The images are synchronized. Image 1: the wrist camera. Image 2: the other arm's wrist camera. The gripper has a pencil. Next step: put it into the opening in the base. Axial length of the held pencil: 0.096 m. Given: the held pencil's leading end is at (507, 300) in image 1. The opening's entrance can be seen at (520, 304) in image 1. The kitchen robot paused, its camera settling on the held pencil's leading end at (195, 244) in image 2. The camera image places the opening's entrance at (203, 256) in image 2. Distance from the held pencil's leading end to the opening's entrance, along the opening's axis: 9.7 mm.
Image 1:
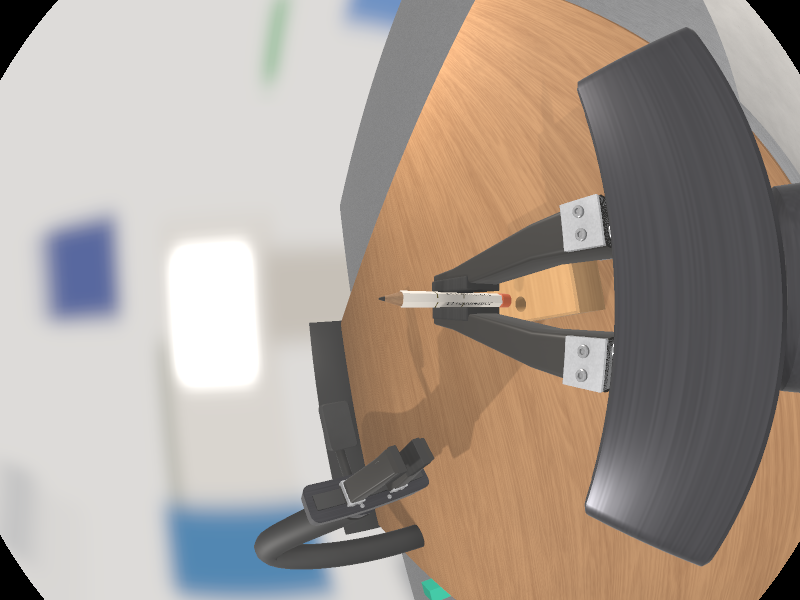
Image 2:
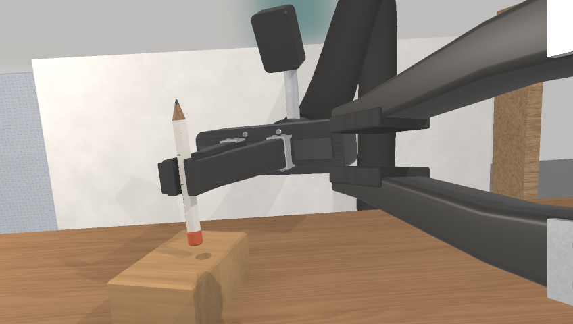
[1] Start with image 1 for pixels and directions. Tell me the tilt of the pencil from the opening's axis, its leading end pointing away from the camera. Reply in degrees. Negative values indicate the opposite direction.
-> 1
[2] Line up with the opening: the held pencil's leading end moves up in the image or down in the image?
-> Down
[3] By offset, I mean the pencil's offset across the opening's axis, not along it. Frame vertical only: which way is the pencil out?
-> Toward the top
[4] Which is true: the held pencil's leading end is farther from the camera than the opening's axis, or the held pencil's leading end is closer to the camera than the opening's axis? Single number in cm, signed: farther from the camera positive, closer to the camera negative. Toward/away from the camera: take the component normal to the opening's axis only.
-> 0.33
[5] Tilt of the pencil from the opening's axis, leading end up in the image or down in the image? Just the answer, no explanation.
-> Down
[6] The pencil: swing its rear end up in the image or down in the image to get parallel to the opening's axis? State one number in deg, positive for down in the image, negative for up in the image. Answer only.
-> 3
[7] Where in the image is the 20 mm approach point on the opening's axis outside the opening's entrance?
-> (500, 305)
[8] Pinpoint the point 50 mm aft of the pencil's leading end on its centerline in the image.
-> (449, 299)
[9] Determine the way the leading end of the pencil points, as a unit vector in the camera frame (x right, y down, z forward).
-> [0.92, 0.00, 0.38]
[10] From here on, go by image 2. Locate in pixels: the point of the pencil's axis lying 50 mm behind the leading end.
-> (185, 170)
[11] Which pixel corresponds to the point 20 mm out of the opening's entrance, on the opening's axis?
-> (201, 228)
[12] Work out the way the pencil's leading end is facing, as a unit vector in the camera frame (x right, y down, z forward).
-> [0.10, 0.99, 0.13]
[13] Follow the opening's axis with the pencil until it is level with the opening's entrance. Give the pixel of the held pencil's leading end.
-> (197, 257)
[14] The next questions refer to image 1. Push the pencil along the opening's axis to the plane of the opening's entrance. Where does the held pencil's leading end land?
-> (517, 300)
